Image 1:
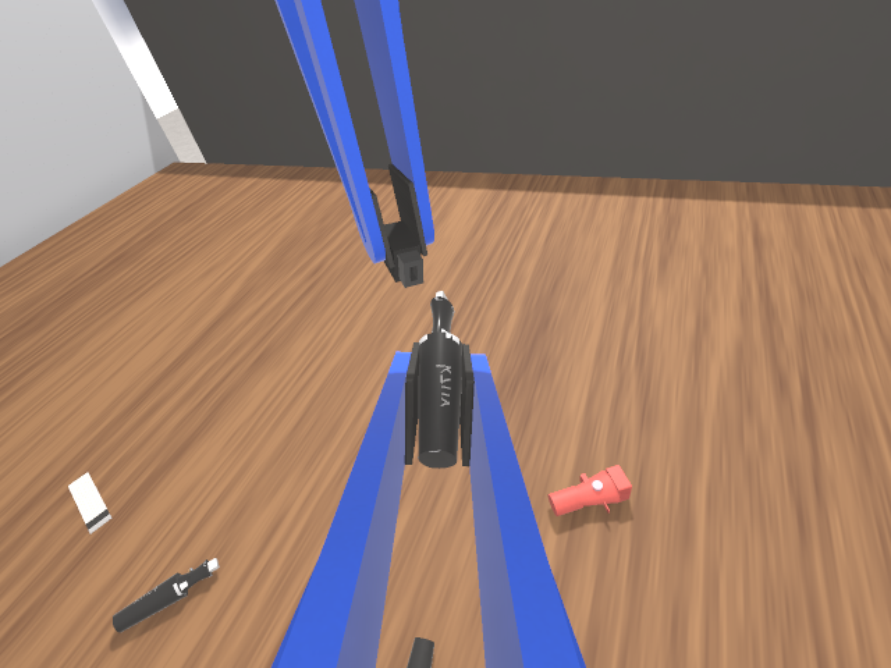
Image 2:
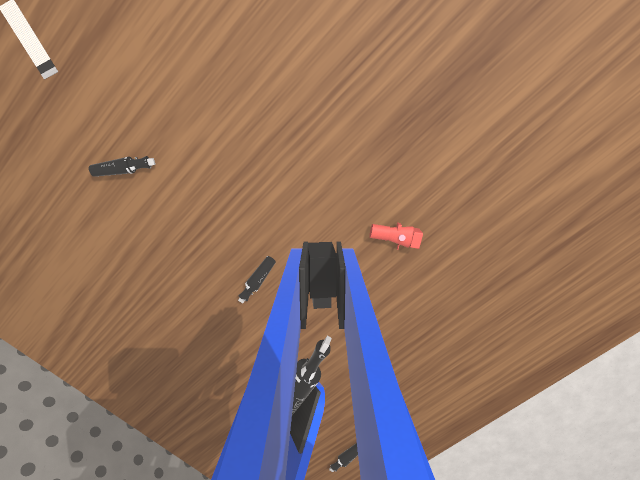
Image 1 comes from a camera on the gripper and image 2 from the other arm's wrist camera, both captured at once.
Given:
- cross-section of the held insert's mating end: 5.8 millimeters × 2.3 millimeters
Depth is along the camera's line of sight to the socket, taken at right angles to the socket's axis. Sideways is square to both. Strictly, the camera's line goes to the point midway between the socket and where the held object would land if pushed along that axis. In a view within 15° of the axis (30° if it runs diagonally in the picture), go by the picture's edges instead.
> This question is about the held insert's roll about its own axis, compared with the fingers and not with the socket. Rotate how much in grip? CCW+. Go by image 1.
-22°
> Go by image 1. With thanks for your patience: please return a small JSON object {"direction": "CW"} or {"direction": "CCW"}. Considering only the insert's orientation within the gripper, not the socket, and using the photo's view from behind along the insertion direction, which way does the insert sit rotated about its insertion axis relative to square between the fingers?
{"direction": "CCW"}
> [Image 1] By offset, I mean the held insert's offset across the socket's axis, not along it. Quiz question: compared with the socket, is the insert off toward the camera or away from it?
Toward it
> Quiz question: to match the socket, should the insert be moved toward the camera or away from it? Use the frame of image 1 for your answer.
Away from it
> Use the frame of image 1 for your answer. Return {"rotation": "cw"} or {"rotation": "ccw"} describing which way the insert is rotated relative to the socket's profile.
{"rotation": "ccw"}
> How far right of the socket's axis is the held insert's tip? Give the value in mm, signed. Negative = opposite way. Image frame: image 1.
4
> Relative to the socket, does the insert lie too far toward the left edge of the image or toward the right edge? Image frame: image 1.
It lies too far toward the right edge.
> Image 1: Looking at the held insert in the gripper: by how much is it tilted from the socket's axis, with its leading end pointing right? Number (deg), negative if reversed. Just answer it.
24
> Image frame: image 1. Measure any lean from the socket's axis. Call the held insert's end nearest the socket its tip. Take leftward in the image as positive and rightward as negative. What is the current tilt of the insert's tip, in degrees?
-24°
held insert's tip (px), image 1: (442, 297)
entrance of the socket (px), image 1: (413, 273)
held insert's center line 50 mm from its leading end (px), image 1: (438, 436)
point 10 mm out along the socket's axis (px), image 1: (424, 290)
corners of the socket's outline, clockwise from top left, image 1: (409, 267), (417, 265), (417, 279), (410, 281)
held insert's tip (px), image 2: (328, 340)
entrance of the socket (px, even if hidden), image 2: (321, 300)
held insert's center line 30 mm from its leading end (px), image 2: (300, 383)
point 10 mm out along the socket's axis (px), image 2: (320, 320)
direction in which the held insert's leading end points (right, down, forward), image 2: [0.43, -0.80, -0.41]
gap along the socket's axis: 19 mm
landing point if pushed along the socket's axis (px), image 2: (329, 304)
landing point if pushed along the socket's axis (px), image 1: (421, 264)
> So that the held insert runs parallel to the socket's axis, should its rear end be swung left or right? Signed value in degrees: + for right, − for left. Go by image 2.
25
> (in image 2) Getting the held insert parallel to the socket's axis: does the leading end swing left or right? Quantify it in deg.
left, 25 degrees
